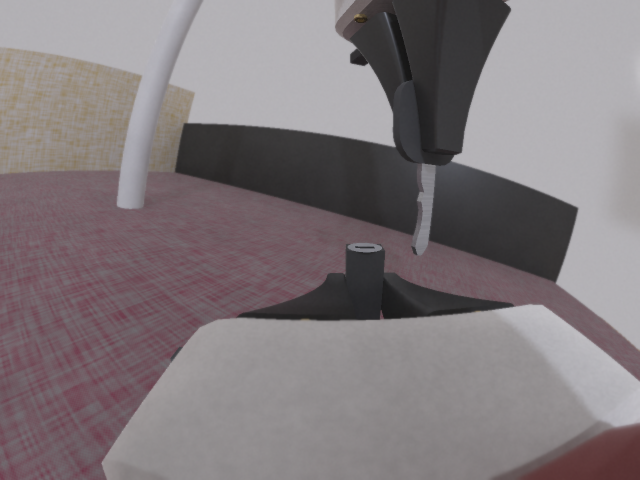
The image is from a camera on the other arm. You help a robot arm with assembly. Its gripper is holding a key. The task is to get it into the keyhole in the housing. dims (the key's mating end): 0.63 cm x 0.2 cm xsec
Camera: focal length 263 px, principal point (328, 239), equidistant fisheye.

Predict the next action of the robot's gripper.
Tilt the key's rear end 2° to the left, pivoting on its leading end. Turn it 26° clockwise, as seen from its rear end. Shift the key 18.3 mm to the left and 5.5 mm away from the viewer. Then guide it straight in.
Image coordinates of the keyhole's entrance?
(364, 247)
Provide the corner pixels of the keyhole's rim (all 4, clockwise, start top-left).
(354, 246), (373, 246), (374, 248), (355, 248)
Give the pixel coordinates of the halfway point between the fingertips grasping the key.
(430, 153)
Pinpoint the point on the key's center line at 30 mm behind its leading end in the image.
(426, 161)
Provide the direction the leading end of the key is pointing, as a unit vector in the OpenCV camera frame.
[-0.03, 0.96, 0.27]
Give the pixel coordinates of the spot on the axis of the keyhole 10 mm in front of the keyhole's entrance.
(365, 219)
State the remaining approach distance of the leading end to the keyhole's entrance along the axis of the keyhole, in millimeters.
0.2 mm
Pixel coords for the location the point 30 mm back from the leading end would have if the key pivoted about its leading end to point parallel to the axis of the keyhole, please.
(422, 161)
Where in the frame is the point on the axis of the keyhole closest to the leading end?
(364, 246)
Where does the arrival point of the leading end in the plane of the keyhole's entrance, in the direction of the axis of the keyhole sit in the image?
(417, 255)
